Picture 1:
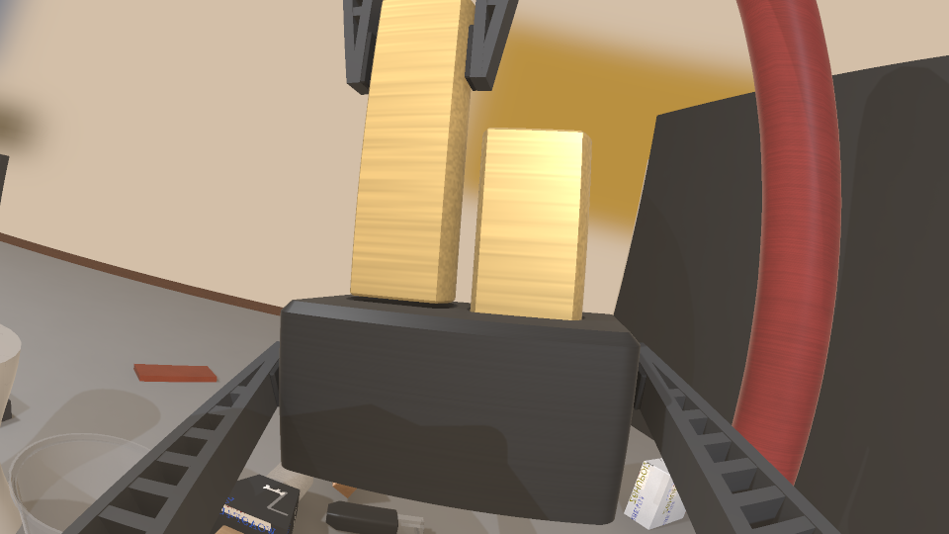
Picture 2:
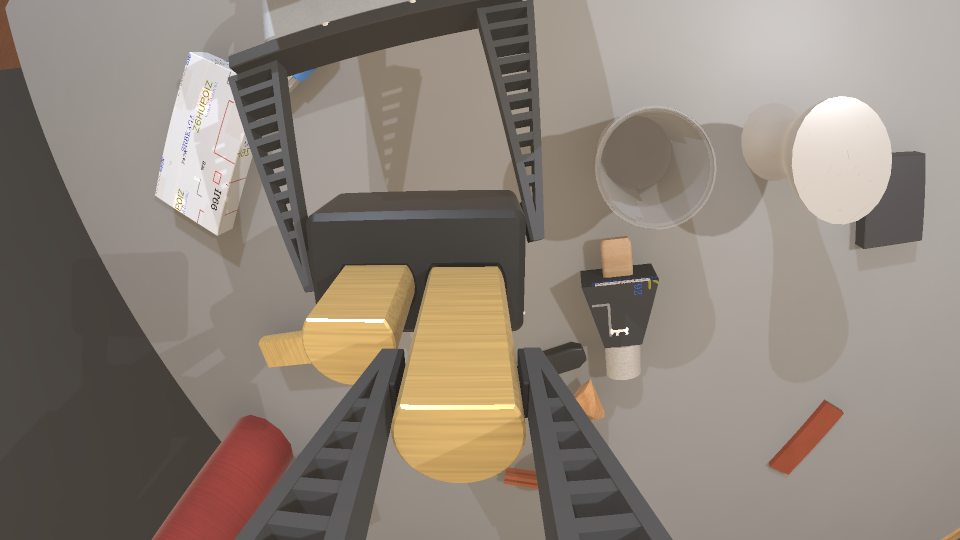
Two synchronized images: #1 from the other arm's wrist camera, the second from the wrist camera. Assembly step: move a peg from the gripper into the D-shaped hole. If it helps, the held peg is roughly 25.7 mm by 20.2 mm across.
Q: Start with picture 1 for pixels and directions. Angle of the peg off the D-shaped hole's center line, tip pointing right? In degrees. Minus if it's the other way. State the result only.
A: 0
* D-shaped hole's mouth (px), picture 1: (402, 302)
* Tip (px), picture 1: (402, 297)
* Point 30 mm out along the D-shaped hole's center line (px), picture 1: (411, 179)
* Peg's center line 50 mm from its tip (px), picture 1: (419, 98)
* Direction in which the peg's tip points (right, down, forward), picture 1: [-0.07, 1.00, 0.00]
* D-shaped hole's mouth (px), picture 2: (465, 286)
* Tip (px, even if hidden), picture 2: (465, 287)
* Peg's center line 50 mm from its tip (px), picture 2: (461, 365)
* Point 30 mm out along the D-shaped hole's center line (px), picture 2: (463, 326)
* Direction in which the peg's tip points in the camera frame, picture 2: [-0.01, -0.34, 0.94]
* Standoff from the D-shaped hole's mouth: 0.0010 m
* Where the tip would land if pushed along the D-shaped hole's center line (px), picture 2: (465, 286)
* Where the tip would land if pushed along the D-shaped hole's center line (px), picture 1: (402, 302)
